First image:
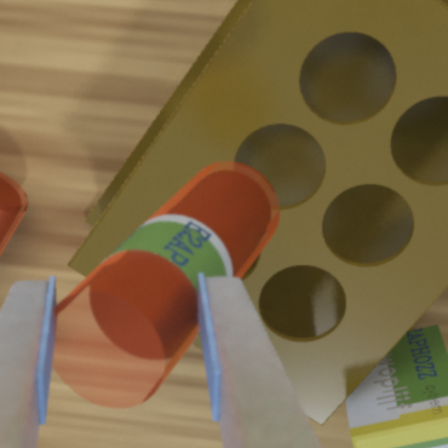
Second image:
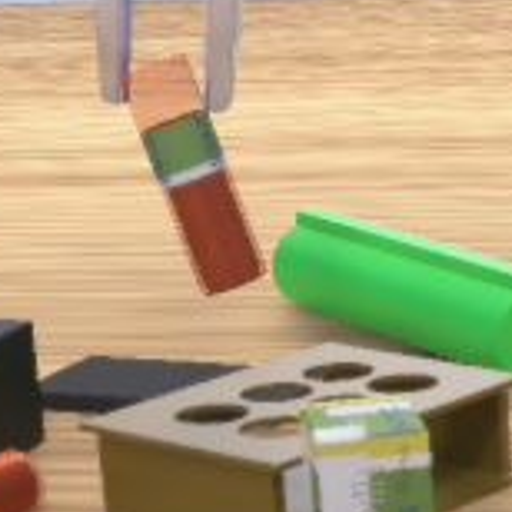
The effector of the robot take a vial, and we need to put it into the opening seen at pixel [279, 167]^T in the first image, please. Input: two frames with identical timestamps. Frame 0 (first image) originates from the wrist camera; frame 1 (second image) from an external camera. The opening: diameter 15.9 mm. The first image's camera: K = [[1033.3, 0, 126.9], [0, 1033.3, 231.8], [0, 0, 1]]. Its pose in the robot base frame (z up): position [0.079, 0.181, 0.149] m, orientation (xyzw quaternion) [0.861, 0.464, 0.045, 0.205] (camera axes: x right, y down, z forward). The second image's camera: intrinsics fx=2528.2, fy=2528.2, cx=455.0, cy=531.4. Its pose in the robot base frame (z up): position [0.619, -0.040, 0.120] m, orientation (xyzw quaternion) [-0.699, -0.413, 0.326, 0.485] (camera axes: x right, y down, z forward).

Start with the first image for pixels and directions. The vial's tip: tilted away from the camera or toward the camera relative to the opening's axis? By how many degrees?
1 degree away

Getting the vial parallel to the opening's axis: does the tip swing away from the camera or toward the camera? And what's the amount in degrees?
1 degree toward

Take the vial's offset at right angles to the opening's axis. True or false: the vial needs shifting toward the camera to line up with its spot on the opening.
False

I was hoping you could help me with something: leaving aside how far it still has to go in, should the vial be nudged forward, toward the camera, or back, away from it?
back

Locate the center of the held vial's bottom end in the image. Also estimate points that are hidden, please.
(234, 205)

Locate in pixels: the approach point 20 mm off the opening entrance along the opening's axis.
(282, 210)

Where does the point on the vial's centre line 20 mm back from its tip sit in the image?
(189, 255)

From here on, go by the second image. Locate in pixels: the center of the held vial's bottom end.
(235, 283)

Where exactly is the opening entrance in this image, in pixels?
(276, 392)

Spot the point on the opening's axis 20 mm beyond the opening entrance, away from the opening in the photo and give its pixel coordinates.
(269, 300)

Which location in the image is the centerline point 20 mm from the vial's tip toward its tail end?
(201, 194)

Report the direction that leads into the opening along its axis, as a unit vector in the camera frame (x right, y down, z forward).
[0.06, 0.95, 0.32]

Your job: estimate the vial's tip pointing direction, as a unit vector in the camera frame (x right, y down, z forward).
[0.34, 0.91, 0.26]

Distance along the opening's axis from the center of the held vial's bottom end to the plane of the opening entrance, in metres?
0.0235 m

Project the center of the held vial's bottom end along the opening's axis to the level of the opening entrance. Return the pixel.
(244, 390)

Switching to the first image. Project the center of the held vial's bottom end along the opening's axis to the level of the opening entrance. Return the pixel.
(236, 155)
